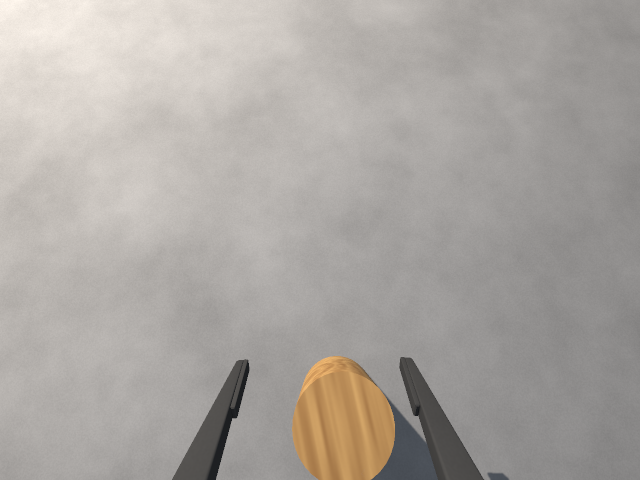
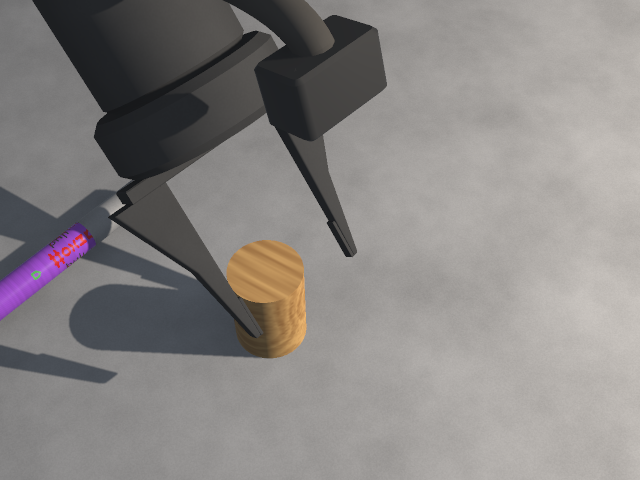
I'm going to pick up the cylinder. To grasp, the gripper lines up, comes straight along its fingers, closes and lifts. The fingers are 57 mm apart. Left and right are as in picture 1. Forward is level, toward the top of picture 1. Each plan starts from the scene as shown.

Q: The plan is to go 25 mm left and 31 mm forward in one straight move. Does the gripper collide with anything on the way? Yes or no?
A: No

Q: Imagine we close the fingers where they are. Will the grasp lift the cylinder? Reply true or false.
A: false

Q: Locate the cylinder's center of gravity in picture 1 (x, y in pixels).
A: [339, 407]

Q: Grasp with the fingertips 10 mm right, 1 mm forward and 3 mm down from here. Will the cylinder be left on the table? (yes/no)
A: yes

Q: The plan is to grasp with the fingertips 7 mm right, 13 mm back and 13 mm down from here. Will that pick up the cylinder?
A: Yes

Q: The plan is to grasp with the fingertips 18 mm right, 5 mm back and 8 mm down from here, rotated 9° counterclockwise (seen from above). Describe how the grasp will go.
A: A finger hits the cylinder on the way in.
